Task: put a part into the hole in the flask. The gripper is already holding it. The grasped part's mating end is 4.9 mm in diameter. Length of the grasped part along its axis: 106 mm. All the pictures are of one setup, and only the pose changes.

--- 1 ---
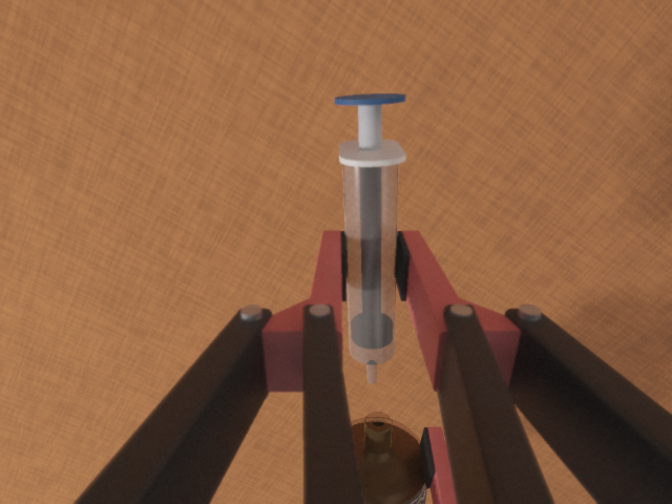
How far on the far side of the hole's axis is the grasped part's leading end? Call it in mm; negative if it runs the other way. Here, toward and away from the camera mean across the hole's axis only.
-7

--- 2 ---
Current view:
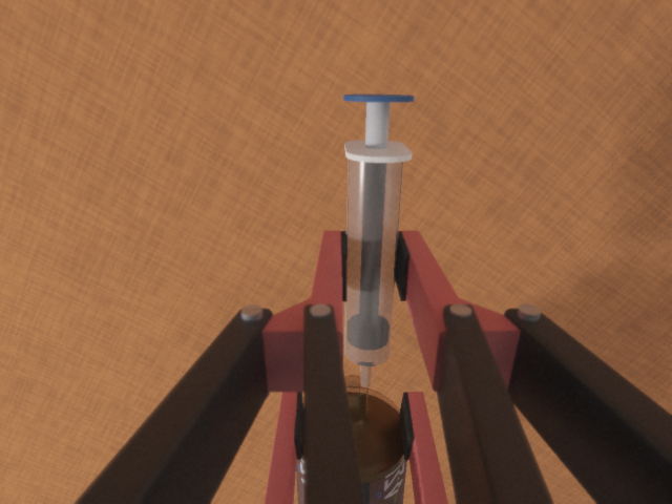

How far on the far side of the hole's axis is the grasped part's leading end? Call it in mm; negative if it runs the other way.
+1

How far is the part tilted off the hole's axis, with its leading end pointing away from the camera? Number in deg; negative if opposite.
-1

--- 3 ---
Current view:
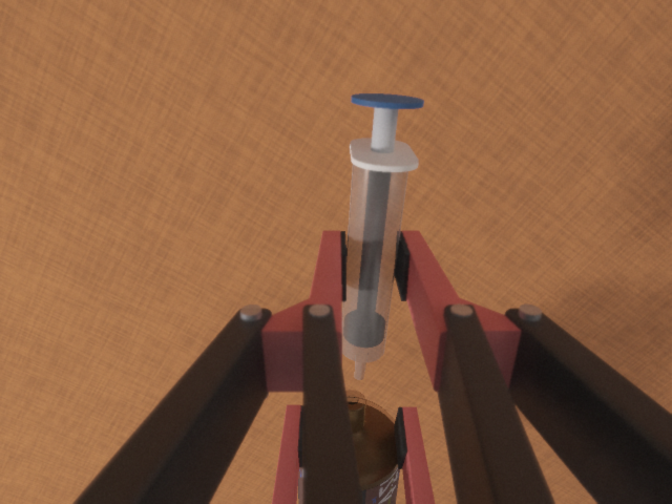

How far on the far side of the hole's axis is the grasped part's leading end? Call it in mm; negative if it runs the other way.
-3

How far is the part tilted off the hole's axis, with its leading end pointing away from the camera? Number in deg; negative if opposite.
+1

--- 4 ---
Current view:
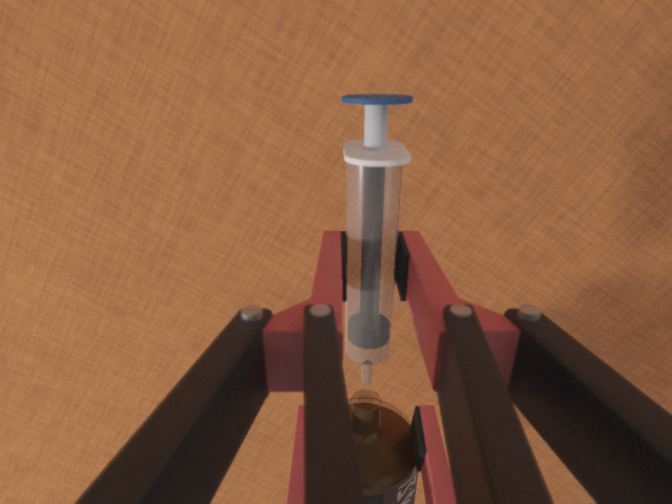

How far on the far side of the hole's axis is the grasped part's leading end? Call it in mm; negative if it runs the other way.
0

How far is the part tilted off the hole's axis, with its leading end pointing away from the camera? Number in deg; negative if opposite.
0

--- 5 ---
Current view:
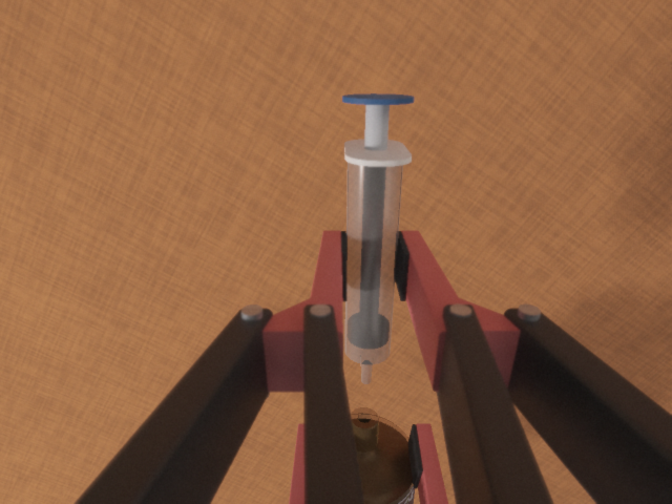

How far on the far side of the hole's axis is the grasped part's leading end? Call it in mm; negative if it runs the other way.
0

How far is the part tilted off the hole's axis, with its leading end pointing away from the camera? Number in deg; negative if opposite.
0

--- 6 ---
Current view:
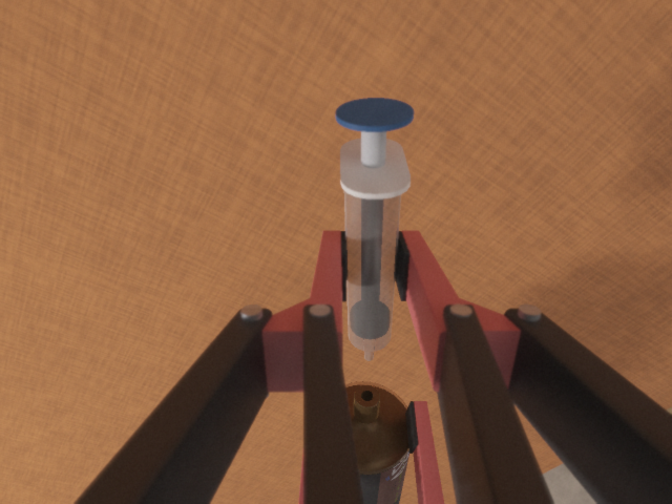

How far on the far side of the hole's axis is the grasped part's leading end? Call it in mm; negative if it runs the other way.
+2

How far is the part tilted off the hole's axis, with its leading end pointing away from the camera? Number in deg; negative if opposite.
+2

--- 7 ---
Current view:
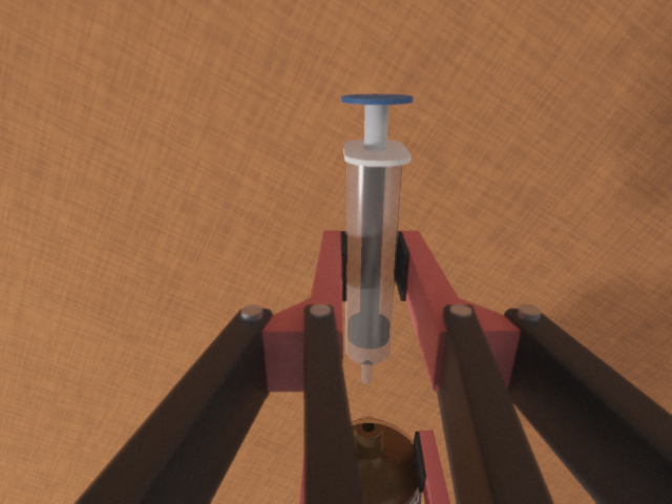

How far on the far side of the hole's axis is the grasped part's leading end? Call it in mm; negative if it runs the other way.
-1

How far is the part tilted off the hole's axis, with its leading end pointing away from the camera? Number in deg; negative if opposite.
-2

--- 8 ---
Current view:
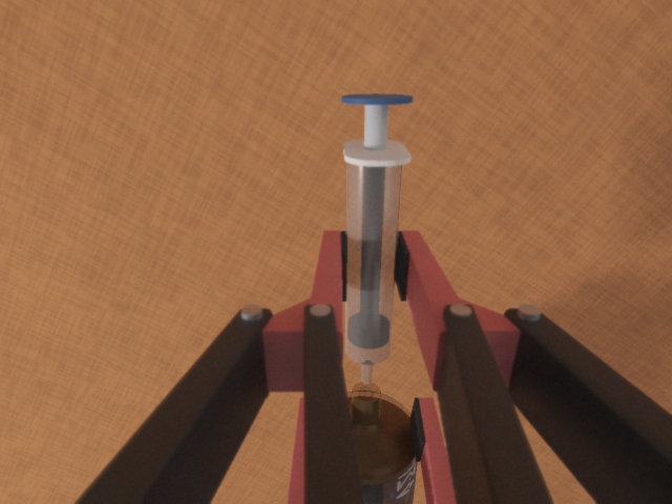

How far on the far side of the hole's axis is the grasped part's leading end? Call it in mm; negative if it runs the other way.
-4

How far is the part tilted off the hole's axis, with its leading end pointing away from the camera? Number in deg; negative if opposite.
0
